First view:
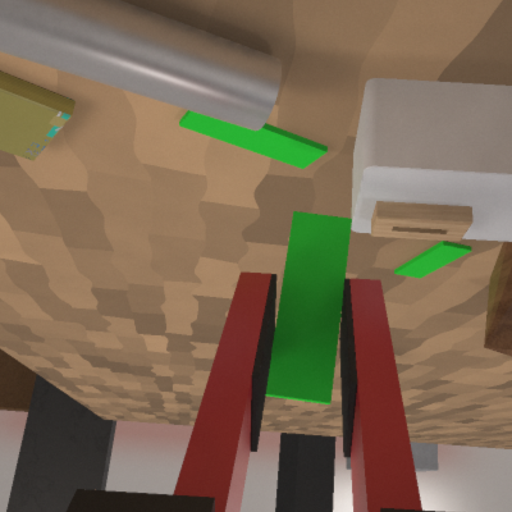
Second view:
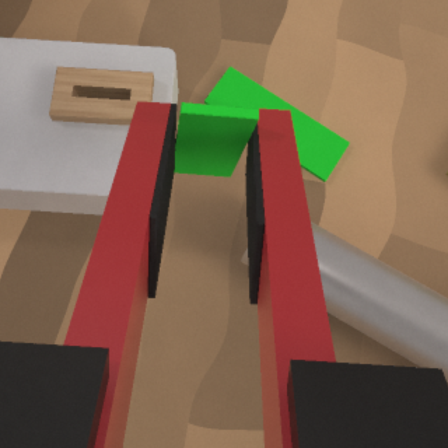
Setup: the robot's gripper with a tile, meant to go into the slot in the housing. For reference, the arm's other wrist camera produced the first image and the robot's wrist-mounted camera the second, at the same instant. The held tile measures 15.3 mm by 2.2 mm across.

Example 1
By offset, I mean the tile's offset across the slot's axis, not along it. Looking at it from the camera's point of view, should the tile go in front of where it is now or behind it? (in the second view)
behind

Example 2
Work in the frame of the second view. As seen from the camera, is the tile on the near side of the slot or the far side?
near

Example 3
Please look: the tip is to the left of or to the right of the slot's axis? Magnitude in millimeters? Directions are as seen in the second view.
21.7 mm right

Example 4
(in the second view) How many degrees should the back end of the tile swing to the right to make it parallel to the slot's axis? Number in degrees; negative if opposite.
-4.1

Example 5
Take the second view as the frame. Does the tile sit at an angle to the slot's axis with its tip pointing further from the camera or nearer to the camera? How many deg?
1.3° further

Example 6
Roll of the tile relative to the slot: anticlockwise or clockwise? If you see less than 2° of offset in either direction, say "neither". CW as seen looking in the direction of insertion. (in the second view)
neither

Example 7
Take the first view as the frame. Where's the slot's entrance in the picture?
(420, 230)

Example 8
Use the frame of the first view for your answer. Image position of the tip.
(322, 216)

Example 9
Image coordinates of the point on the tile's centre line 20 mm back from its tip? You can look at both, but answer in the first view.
(312, 289)

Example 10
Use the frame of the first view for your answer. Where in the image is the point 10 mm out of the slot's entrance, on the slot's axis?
(420, 261)

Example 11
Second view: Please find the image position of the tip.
(201, 170)

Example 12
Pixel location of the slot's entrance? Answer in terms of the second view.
(101, 92)

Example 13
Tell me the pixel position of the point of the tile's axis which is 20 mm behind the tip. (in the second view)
(208, 149)

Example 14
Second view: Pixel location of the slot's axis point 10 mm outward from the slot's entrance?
(96, 79)

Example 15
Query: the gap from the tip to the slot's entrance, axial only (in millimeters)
7.1

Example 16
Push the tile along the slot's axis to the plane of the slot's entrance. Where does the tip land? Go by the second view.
(201, 177)

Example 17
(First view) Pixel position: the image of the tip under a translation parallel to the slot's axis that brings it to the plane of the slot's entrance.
(323, 191)

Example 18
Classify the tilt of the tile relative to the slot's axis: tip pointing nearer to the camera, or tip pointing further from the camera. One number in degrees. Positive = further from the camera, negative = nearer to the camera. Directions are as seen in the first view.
+0.5

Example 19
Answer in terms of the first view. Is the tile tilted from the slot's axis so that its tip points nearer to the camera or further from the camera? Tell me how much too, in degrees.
0.5° further
